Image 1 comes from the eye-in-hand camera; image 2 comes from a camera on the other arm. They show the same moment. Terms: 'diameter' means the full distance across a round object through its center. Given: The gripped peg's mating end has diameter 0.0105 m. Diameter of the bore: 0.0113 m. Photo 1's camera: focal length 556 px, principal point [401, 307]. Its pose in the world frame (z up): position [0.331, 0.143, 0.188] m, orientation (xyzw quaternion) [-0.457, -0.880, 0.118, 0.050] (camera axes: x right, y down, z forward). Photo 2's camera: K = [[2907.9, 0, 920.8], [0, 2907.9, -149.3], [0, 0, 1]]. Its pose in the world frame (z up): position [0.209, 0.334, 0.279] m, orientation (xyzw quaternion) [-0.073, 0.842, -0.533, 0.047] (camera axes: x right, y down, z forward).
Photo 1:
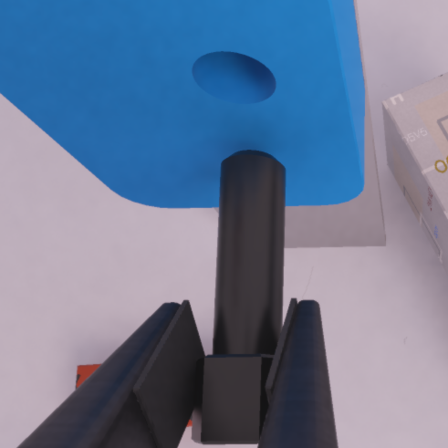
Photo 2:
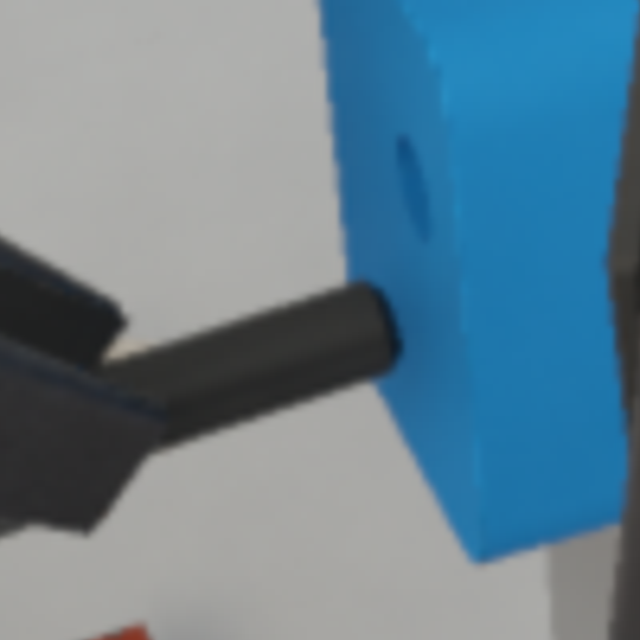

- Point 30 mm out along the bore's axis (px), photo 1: [219, 284]
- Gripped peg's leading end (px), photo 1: [254, 159]
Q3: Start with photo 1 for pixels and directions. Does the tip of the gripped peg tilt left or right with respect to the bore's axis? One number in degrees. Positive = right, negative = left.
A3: -1
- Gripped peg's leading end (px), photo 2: [391, 321]
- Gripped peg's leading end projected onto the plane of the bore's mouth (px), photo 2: [421, 313]
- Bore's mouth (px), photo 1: [234, 79]
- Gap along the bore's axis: 3.2 mm
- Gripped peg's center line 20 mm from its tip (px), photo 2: [201, 384]
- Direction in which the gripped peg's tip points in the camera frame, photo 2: [0.90, -0.26, 0.36]
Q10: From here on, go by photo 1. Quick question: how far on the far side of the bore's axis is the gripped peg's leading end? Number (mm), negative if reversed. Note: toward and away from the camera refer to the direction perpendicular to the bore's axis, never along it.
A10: 15.9
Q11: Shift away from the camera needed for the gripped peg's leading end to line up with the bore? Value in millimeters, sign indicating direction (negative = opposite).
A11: -15.9
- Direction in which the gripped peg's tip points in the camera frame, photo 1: [-0.02, -0.98, 0.18]
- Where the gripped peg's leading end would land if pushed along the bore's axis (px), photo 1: [255, 142]
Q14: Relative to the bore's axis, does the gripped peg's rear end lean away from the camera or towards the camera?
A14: Away
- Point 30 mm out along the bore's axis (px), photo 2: [115, 260]
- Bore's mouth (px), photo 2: [413, 188]
